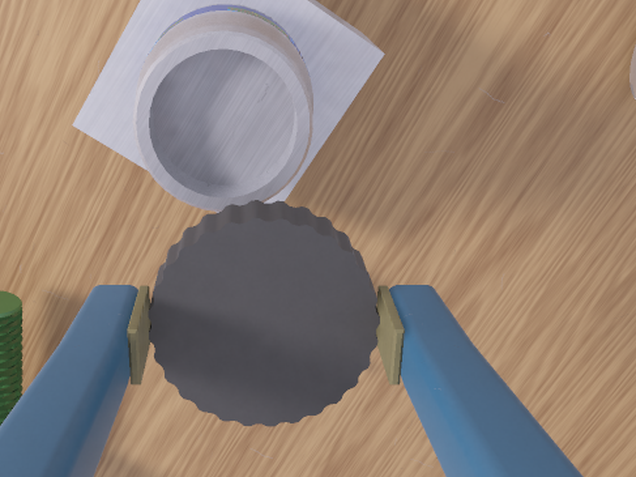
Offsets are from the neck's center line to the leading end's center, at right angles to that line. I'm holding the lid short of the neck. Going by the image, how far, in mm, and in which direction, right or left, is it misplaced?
8 mm, right
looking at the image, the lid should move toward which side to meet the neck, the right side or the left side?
the left side
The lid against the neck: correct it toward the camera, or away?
toward the camera
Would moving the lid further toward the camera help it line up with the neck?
Yes
